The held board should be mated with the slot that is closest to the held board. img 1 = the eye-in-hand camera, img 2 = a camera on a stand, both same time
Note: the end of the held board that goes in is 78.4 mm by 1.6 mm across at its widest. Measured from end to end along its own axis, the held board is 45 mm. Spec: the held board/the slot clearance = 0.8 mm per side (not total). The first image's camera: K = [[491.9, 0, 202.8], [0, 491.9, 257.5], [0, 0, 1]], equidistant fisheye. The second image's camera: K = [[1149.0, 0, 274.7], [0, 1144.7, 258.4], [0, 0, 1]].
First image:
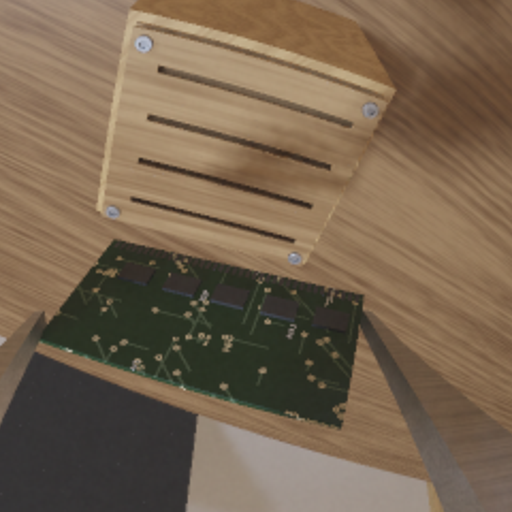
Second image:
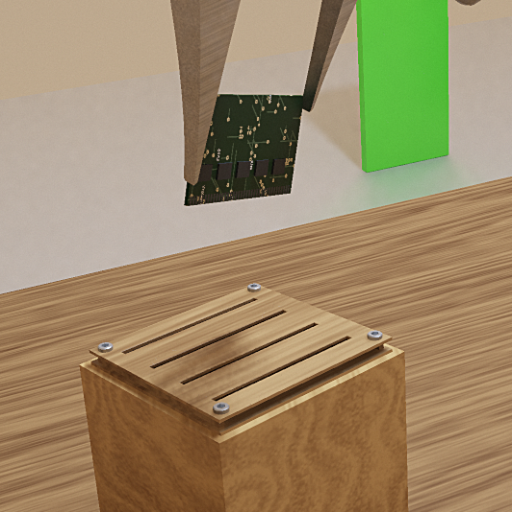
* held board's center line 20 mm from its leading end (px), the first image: (211, 313)
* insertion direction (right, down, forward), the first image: [0.10, -0.69, 0.72]
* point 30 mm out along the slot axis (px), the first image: (239, 183)
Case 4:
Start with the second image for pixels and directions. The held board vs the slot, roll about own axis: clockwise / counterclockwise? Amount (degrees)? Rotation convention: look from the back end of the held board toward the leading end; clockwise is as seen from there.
15 deg counterclockwise
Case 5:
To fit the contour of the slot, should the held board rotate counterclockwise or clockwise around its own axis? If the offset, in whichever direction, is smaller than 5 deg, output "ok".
clockwise
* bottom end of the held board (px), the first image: (233, 267)
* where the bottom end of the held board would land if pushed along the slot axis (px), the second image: (252, 352)
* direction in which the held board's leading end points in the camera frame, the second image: [-0.13, 0.97, 0.22]
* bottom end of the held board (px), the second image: (240, 199)
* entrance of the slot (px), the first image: (242, 142)
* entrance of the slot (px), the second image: (251, 351)
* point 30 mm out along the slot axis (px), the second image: (247, 291)
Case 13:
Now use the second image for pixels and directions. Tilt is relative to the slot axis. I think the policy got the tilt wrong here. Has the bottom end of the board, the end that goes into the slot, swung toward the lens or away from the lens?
toward
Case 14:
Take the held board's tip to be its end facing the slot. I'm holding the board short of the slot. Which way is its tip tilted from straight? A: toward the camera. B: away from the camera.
A
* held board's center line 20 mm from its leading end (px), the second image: (246, 153)
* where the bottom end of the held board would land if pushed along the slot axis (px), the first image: (242, 141)
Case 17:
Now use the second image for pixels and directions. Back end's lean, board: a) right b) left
a
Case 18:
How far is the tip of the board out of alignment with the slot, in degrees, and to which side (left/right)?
12 degrees, left
